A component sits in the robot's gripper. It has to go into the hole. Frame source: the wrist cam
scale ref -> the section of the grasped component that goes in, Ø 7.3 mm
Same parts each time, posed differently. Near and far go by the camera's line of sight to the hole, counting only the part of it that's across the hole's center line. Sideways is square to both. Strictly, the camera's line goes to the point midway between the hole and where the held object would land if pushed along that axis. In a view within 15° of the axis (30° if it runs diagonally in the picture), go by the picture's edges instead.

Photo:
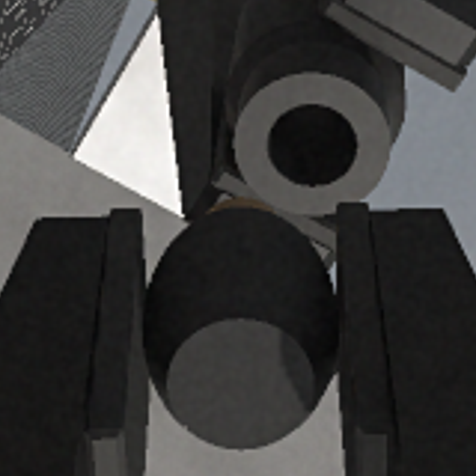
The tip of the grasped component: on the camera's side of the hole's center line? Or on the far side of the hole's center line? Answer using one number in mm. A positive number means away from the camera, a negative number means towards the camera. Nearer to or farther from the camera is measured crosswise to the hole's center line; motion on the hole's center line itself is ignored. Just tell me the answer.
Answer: +1
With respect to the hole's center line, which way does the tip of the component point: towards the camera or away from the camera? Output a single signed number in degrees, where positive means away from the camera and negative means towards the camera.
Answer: +5
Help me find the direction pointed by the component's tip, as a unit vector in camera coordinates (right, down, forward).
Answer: [0.02, -0.39, 0.92]

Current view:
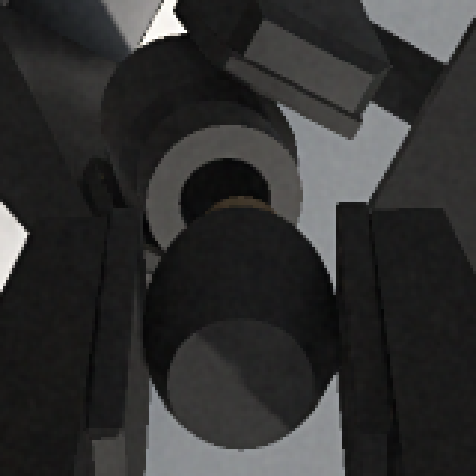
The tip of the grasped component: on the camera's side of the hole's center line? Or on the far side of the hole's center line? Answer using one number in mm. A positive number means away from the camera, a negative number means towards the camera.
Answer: -1
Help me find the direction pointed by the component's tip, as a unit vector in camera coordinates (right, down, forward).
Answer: [0.02, -0.39, 0.92]

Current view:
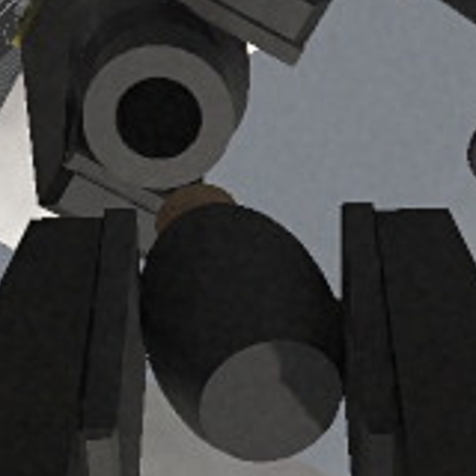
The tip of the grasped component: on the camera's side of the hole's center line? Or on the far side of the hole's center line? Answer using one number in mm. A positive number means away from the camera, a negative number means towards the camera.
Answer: +1
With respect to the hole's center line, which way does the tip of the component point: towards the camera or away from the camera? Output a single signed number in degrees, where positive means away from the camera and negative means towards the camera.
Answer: -5
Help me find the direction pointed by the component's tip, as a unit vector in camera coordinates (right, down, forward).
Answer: [-0.19, -0.48, 0.85]

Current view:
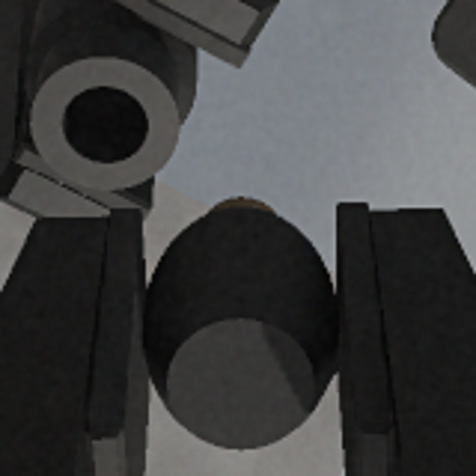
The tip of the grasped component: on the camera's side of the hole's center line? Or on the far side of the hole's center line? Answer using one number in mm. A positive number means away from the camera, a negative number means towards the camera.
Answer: -3
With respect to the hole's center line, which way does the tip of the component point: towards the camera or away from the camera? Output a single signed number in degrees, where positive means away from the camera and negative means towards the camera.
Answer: +8
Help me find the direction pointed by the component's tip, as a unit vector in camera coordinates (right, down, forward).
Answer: [0.02, -0.39, 0.92]

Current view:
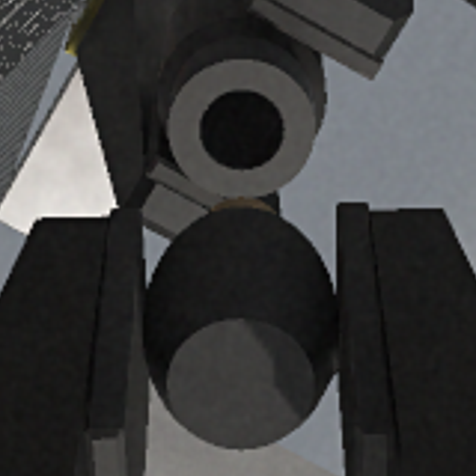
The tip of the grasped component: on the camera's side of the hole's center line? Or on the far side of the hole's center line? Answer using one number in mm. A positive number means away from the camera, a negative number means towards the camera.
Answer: 0
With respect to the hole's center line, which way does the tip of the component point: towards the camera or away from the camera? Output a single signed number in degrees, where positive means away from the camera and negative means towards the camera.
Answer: 0
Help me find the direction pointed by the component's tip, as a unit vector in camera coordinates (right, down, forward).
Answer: [0.02, -0.39, 0.92]

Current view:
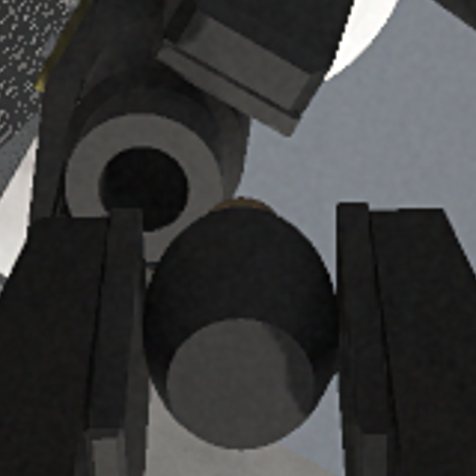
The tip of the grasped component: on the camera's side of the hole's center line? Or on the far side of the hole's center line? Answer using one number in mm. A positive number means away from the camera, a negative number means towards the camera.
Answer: -3
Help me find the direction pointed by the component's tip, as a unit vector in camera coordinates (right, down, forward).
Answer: [0.02, -0.39, 0.92]

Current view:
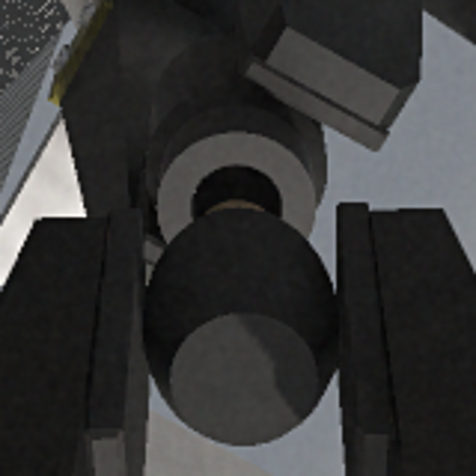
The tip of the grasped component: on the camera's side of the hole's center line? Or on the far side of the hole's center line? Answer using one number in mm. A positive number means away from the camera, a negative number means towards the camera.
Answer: -2
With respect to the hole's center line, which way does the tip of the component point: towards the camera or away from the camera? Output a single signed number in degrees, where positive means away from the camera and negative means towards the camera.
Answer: +1
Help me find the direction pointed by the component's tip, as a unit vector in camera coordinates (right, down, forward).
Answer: [0.00, -0.36, 0.93]

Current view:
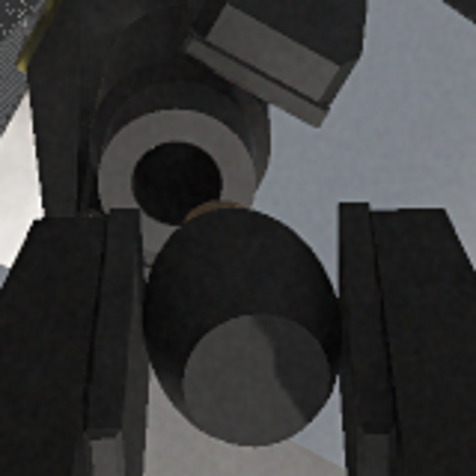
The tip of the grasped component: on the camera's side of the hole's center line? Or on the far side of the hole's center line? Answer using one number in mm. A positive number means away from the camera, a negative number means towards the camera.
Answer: -1
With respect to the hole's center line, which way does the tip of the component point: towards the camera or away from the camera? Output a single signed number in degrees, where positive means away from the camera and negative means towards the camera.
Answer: +3
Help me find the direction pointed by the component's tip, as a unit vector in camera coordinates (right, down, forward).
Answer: [-0.08, -0.36, 0.93]
